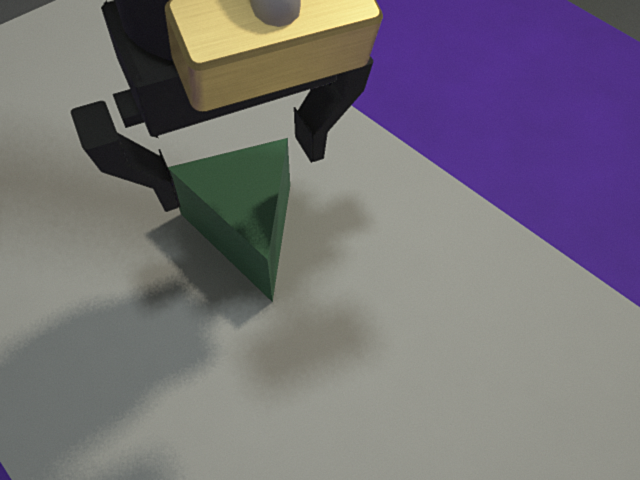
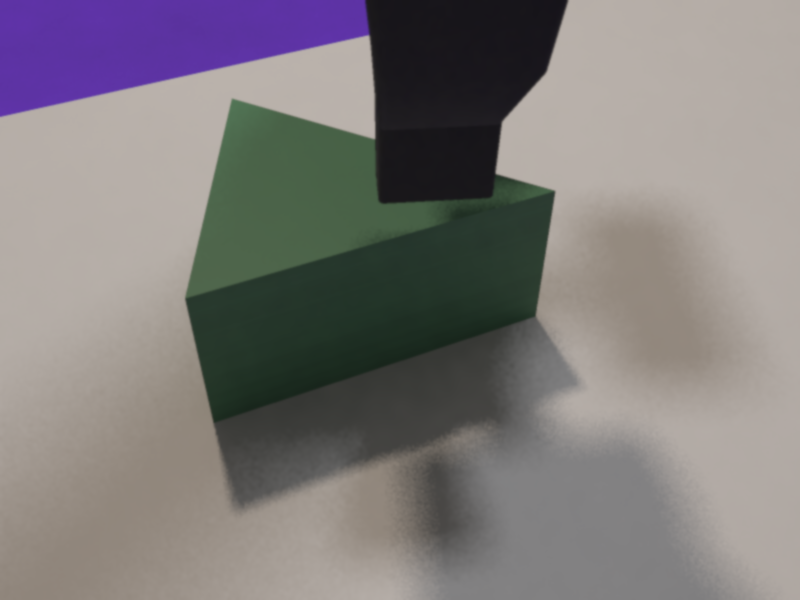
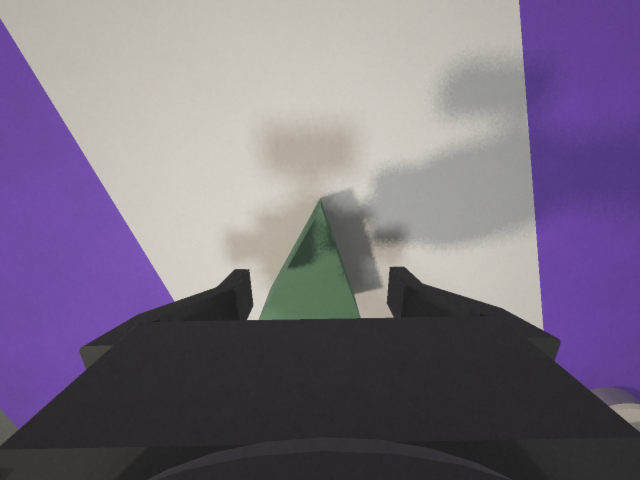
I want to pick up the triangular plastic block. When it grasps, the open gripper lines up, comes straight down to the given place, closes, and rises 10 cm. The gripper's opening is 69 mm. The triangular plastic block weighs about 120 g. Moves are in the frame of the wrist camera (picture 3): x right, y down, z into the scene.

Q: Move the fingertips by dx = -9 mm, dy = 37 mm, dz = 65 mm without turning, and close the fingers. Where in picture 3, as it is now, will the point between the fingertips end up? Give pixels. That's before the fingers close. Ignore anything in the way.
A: (308, 317)

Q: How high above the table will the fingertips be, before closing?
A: 26 mm

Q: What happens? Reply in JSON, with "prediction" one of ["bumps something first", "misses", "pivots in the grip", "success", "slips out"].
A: {"prediction": "bumps something first"}
